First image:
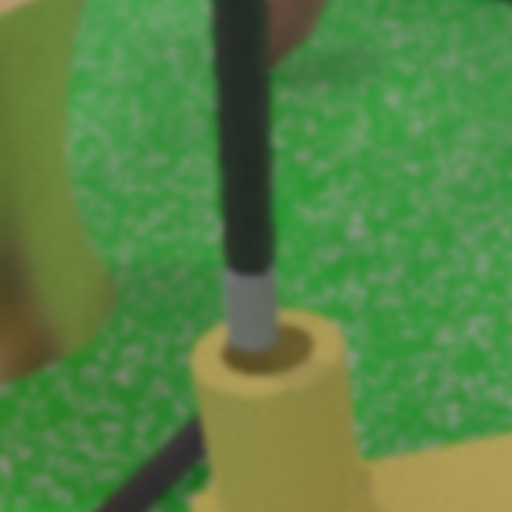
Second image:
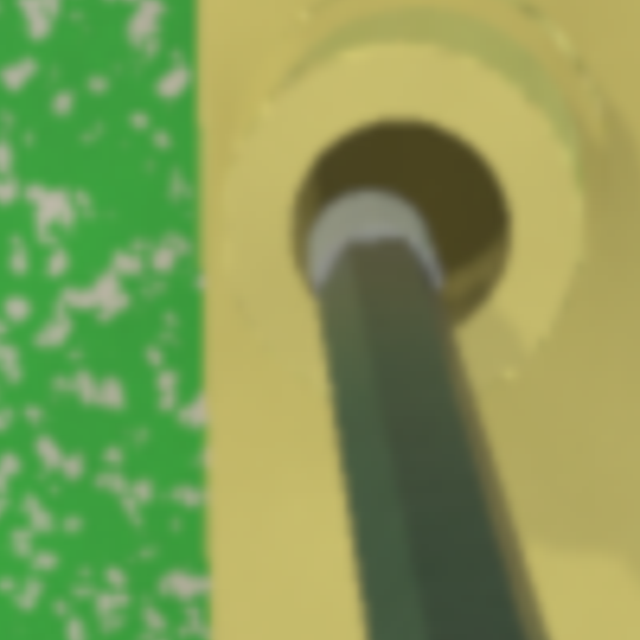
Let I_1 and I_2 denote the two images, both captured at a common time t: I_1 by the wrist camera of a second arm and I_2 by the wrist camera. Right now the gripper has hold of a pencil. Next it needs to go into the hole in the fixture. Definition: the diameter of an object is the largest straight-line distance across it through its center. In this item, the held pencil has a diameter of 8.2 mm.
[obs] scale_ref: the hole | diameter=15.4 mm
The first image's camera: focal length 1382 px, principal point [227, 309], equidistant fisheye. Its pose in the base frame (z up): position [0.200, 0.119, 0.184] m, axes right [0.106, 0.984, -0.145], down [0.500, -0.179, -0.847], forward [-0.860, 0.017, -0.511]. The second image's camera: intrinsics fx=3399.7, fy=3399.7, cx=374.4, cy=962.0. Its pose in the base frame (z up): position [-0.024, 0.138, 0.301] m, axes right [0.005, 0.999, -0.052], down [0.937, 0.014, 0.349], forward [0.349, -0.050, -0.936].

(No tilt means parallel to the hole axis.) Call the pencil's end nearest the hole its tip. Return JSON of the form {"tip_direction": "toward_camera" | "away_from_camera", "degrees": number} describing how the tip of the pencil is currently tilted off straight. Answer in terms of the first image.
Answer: {"tip_direction": "away_from_camera", "degrees": 2}
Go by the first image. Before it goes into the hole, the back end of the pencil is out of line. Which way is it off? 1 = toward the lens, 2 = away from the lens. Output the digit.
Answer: 1
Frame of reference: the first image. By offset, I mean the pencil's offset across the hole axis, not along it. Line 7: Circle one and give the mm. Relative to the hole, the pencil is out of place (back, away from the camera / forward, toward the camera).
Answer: Forward, toward the camera, 1.0 mm
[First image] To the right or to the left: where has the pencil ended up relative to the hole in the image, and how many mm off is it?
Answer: To the left, 2.1 mm
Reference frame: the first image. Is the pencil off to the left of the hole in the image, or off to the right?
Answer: It's off to the left.
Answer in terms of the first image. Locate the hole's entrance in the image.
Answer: [267, 349]
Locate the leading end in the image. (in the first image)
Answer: [253, 340]
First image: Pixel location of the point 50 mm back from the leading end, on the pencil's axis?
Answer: [241, 51]
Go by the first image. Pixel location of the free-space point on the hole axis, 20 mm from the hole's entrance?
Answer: [250, 241]
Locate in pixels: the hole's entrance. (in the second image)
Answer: [400, 231]
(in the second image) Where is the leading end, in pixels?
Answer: [368, 250]
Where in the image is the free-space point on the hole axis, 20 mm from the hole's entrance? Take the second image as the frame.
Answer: [386, 278]
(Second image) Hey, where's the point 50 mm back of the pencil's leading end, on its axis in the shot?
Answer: [409, 428]
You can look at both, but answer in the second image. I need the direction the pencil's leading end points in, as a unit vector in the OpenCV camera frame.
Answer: [-0.05, -0.39, 0.92]
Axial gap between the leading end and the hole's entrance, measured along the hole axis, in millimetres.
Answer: 2.6 mm
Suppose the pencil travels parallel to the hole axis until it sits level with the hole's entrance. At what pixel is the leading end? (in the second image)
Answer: [370, 244]
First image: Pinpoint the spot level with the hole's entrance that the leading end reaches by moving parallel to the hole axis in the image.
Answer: [255, 354]
